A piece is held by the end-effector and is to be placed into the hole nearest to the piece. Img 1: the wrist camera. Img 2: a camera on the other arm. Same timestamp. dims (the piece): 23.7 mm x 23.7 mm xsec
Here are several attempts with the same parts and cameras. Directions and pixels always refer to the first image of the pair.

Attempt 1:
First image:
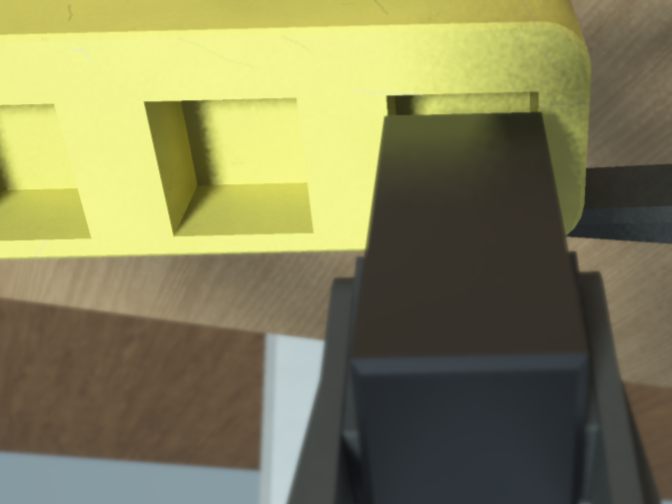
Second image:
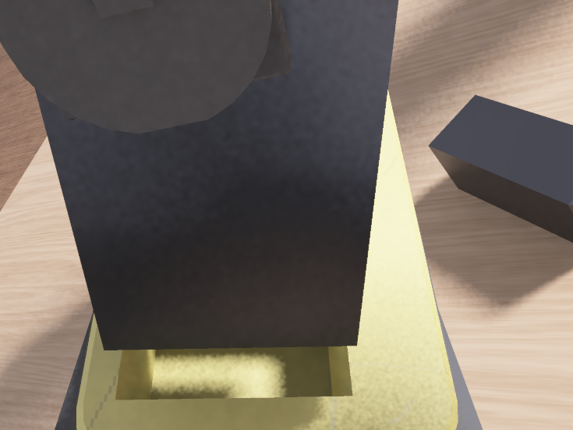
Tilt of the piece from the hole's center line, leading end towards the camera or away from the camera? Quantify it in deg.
0.0°
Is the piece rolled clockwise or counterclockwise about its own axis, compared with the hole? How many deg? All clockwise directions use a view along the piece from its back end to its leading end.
0.0°
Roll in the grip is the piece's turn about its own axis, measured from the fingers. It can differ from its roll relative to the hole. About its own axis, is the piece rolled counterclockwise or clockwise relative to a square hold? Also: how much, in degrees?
0.0°
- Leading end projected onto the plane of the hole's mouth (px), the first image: (464, 164)

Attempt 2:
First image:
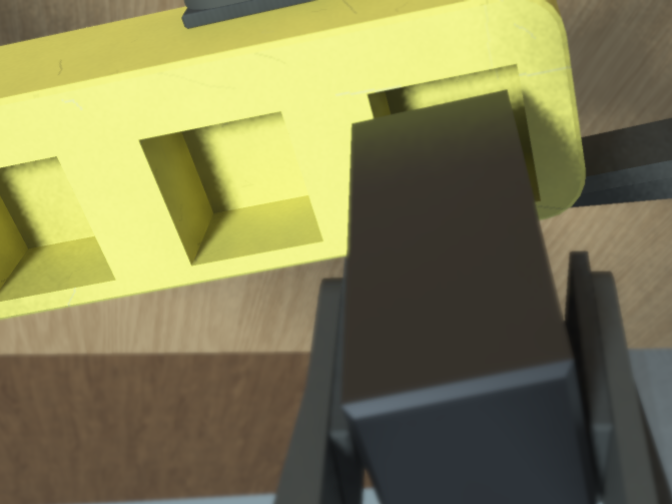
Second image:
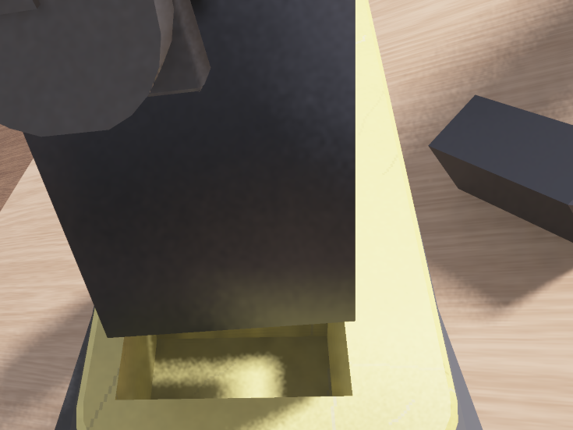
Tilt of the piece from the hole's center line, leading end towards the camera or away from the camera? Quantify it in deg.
Towards, 3.9°
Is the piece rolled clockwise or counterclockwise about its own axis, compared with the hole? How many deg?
Counterclockwise, 0.1°
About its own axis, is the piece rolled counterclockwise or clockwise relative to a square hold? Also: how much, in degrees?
Counterclockwise, 10.1°
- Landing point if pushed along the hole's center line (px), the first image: (445, 151)

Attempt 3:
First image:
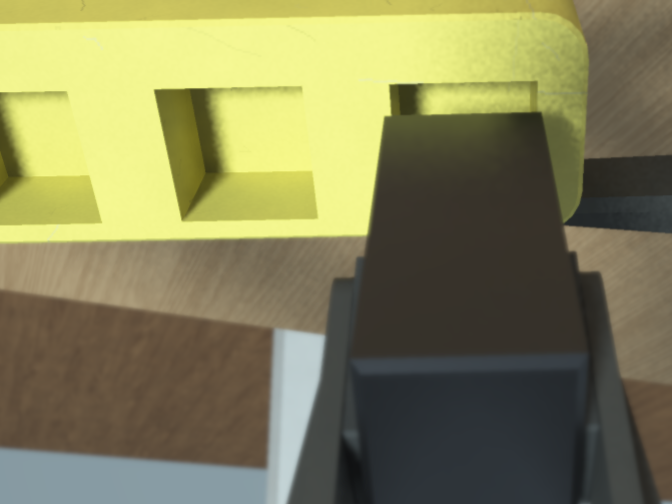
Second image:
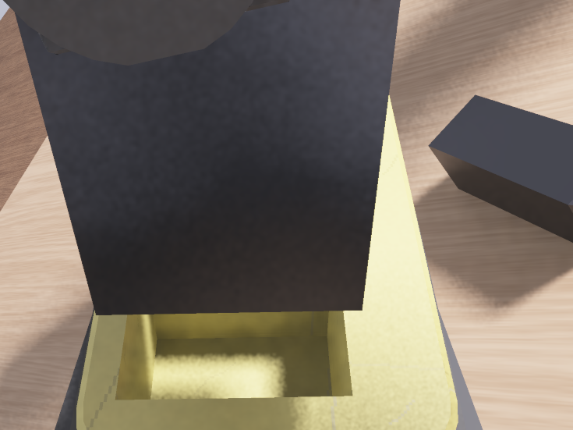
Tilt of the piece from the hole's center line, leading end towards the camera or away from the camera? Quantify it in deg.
0.0°
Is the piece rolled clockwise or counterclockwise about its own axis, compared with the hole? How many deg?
0.0°
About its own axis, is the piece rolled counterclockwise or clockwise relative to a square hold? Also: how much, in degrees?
0.0°
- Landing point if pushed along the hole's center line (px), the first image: (464, 151)
